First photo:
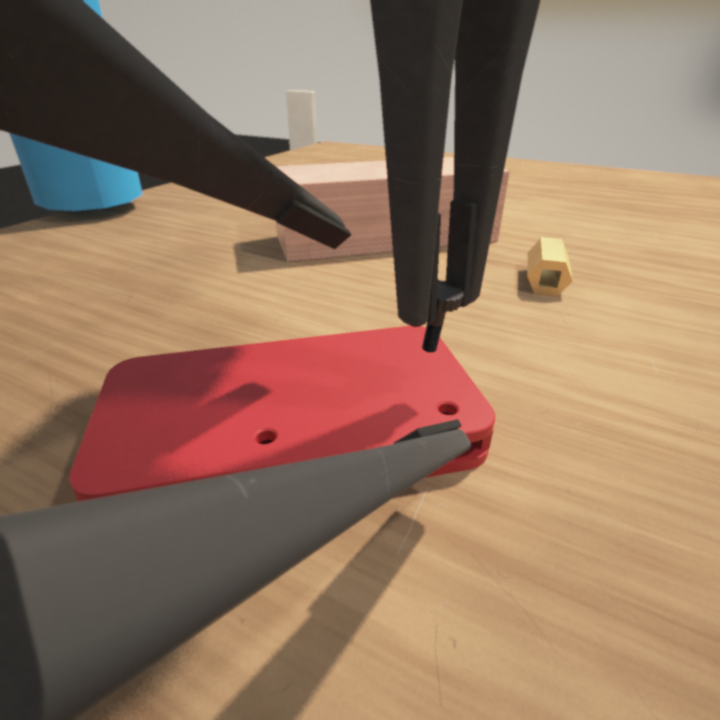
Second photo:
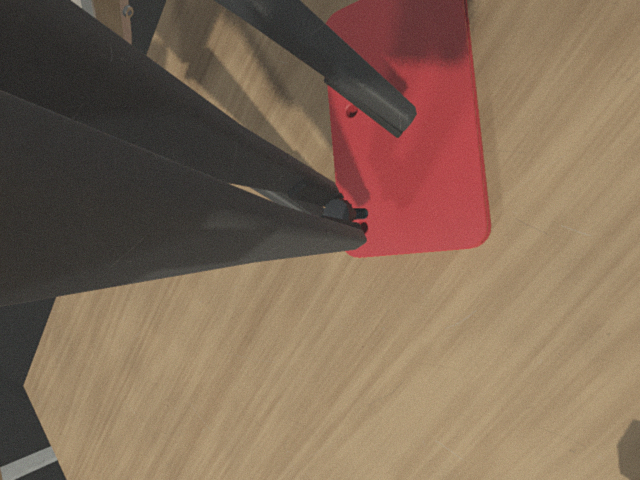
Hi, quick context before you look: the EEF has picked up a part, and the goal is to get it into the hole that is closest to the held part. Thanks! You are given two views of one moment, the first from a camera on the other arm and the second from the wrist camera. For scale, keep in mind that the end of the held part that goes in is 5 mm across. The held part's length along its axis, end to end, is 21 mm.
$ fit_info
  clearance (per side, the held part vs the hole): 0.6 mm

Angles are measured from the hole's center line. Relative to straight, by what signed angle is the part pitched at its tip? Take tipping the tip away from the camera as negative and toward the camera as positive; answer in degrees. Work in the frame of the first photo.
-4°
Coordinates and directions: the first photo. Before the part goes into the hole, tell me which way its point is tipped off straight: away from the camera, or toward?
Away
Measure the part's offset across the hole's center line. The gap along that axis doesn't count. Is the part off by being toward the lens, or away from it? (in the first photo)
Away from the lens, 6.6 mm.
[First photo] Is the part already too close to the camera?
No
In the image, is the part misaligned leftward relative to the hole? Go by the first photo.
Yes
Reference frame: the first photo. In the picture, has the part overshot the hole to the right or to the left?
It has overshot to the left.
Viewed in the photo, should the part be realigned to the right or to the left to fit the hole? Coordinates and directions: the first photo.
Right
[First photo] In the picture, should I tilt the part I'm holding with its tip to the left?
No
